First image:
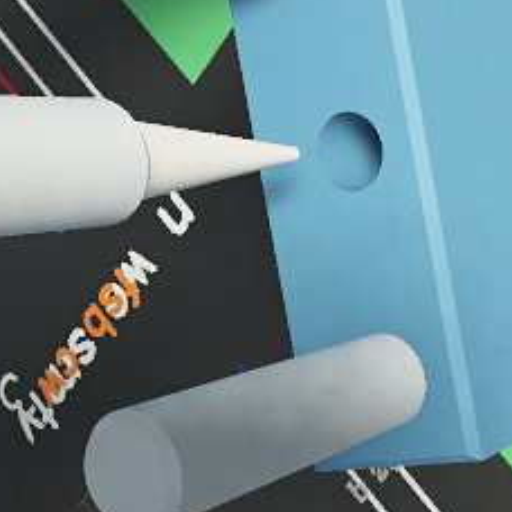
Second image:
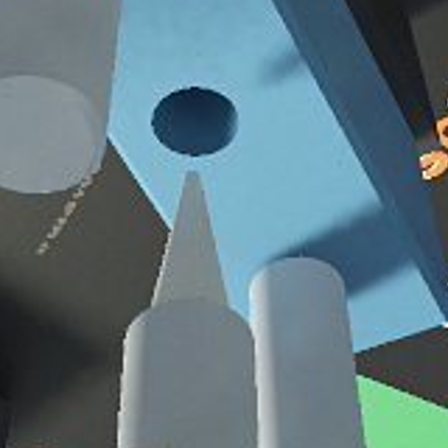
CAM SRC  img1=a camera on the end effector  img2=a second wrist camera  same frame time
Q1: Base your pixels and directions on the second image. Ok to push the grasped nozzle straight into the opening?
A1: Yes. It's lined up and straight, so guide it straight in.

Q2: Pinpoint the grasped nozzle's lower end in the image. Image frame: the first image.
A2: (293, 154)

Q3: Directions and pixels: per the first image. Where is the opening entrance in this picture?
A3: (349, 151)

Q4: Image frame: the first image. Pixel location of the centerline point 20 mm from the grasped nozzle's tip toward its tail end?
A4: (156, 159)

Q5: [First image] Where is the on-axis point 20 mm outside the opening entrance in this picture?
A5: (232, 156)

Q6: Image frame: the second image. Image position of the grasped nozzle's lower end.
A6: (192, 176)

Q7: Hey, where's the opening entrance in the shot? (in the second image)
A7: (195, 122)

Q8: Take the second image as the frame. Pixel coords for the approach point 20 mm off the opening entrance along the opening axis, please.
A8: (194, 229)

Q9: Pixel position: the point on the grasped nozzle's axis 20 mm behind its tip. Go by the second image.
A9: (190, 297)

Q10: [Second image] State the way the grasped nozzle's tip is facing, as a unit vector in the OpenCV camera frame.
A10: [0.01, -0.50, 0.87]

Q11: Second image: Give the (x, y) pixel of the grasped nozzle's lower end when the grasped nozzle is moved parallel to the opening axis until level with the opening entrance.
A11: (193, 122)

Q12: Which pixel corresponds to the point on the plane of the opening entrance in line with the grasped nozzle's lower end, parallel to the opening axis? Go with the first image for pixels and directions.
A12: (351, 151)

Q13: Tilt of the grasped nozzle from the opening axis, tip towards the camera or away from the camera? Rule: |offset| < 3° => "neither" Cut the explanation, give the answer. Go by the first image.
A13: neither

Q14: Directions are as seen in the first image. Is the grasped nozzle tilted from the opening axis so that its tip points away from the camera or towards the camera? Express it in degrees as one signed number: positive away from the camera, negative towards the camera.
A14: 0
